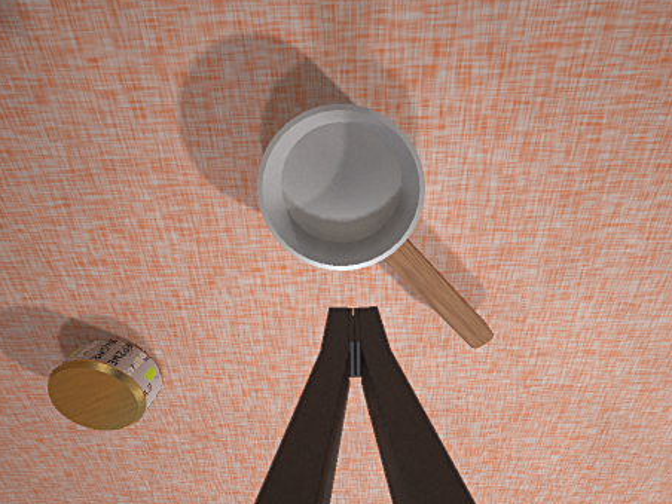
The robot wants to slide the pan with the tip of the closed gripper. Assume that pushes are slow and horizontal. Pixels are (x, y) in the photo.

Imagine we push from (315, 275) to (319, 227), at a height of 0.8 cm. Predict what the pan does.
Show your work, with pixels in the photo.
In the photo, it goes mostly up.
The center of mass is at (353, 201).
The push's line passes left of the center of mass.
Pushing up, left of the center of mass, turns it clockwise.
Answer: It slides, and turns clockwise by about 10° (seen from above).
